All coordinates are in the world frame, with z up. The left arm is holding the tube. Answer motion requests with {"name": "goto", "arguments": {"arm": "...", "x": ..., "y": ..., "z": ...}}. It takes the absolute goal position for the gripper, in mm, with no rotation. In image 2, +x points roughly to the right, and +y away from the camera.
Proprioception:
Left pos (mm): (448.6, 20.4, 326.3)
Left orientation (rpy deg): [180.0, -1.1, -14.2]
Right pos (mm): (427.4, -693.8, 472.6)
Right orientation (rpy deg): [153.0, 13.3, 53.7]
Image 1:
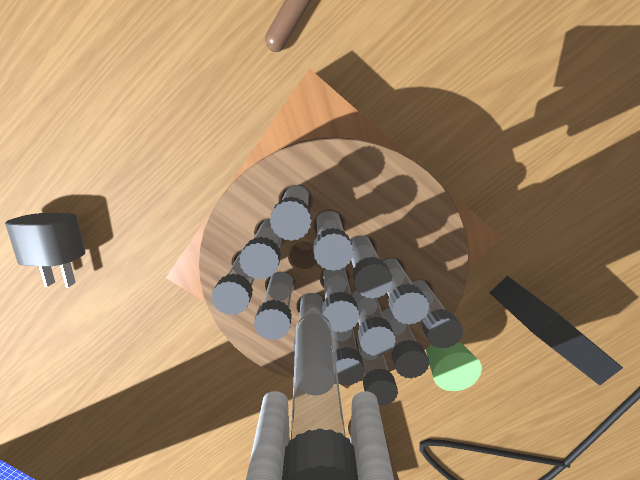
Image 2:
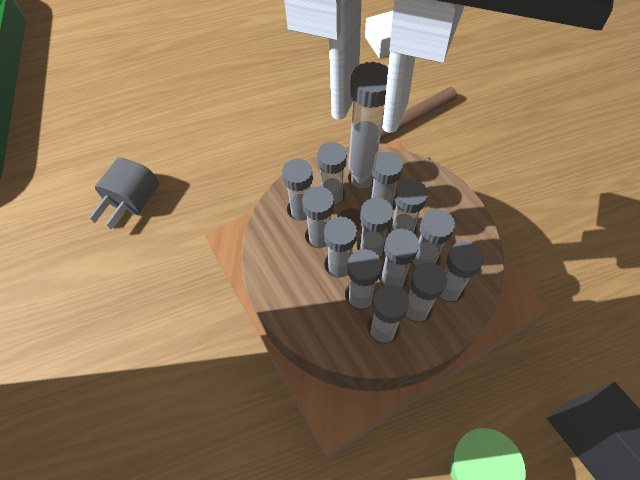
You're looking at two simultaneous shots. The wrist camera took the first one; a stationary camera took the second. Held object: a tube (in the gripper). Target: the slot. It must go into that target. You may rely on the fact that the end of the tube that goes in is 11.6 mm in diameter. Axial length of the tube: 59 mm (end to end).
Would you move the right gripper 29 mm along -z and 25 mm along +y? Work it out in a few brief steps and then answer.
Now at (427.4, -693.8, 472.6)
Move by (0.0, 25.0, -29.0)
x: 427.4 + 0.0 = 427.4
y: -693.8 + 25.0 = -668.8
z: 472.6 - 29.0 = 443.6
Final answer: {"name": "goto", "arguments": {"arm": "right", "x": 427.4, "y": -668.8, "z": 443.6}}
